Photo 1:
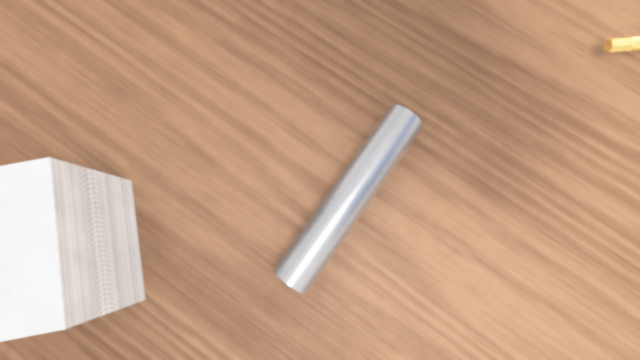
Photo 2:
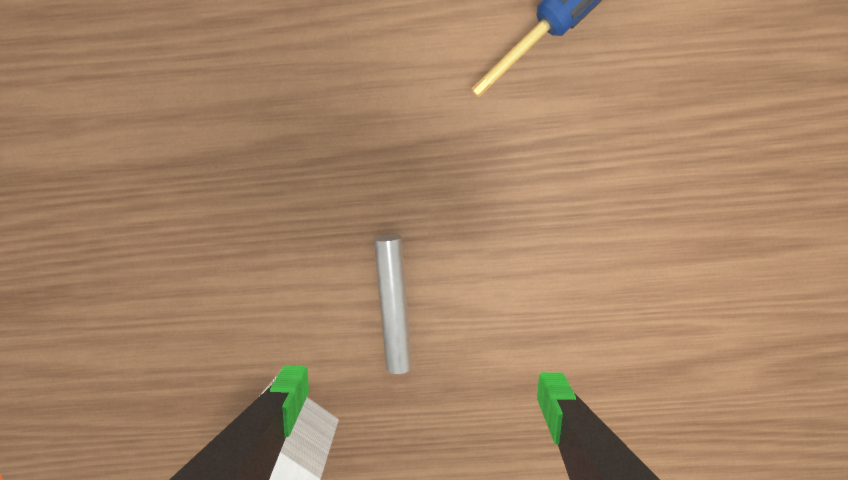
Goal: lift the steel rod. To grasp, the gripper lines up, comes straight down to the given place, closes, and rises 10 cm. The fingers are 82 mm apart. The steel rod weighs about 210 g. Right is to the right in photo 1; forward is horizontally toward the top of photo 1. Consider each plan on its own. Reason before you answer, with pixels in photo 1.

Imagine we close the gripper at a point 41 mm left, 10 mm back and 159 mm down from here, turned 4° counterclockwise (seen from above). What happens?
Open fingertips: [278, 151] and [406, 245]
Their height above the table: -6 mm
Way in: a finger hits the table at [428, 246].
Answer: A finger hits the table on the way in.

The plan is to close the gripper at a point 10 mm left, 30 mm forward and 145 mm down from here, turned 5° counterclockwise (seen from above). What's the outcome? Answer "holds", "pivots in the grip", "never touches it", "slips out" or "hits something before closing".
Open fingertips: [337, 70] and [475, 162]
Their height above the table: 8 mm
Way in: clear.
The fingers overlap it by 11 mm from their tips.
Width at the pads: 18 mm
Once gripped, the pads press on it head-on.
Weight: about 210 g
Center of mass: [349, 197], 48 mm horizontally from the middle of where it's gripped
The pads can hold that.
Answer: holds

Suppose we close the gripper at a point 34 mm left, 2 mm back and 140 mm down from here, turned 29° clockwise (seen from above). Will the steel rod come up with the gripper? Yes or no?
Open fingertips: [327, 99] and [391, 260]
Their height above the table: 13 mm
Way in: clear.
The fingers overlap it by 6 mm from their tips.
They meet a corner or a slope.
That's too steep for friction to hold.
Answer: No

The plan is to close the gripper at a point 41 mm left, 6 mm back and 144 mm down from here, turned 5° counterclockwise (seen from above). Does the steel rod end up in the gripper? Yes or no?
Open fingertips: [273, 139] and [413, 236]
Their height above the table: 9 mm
Way in: clear.
The fingers overlap it by 10 mm from their tips.
Width at the pads: 18 mm
Once gripped, the pads press on it head-on.
Weight: about 210 g
Center of mass: [349, 197], 2 mm horizontally from the middle of where it's gripped
The pads can hold that.
Answer: Yes

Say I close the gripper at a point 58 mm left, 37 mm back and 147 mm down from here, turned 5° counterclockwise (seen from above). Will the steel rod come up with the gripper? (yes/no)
Open fingertips: [238, 201] and [378, 303]
Their height above the table: 6 mm
Way in: clear.
The fingers overlap it by 13 mm from their tips.
Width at the pads: 18 mm
Once gripped, the pads press on it head-on.
Weight: about 210 g
Center of mass: [349, 197], 33 mm horizontally from the middle of where it's gripped
The pads can hold that.
Answer: yes
